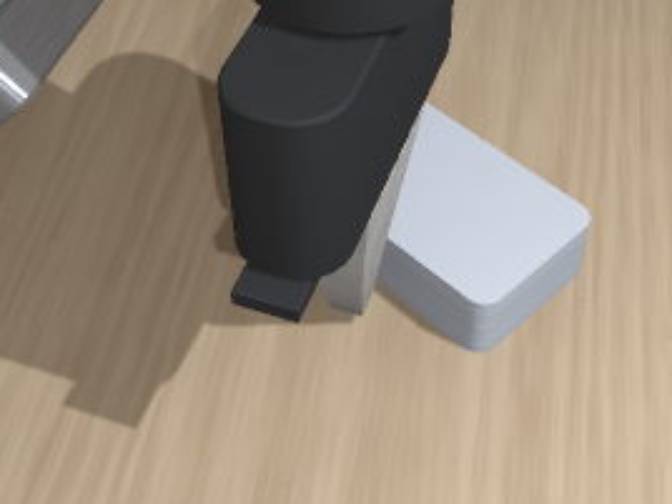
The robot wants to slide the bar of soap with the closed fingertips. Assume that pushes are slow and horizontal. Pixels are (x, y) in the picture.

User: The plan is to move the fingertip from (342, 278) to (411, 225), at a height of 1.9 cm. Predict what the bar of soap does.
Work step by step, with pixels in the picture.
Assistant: In the picture, it goes mostly right.
The center of mass is at (441, 216). Projected to the push's height, it's at (442, 206).
The push's line passes through the center of mass.
Pushing right, through the center of mass, slides it with almost no turn.
Answer: It slides along with almost no turn.
